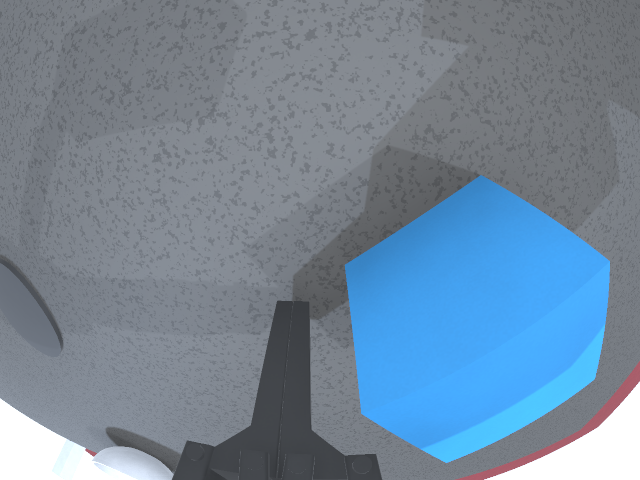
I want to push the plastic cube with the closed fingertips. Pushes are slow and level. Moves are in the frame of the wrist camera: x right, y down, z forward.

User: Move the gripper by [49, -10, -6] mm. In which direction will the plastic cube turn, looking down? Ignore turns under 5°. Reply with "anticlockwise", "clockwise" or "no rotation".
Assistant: no rotation

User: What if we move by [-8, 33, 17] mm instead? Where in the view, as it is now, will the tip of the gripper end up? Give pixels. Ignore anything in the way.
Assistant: [282, 374]

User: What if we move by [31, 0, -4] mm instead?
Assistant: [375, 320]

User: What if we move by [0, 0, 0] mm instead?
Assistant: [295, 319]
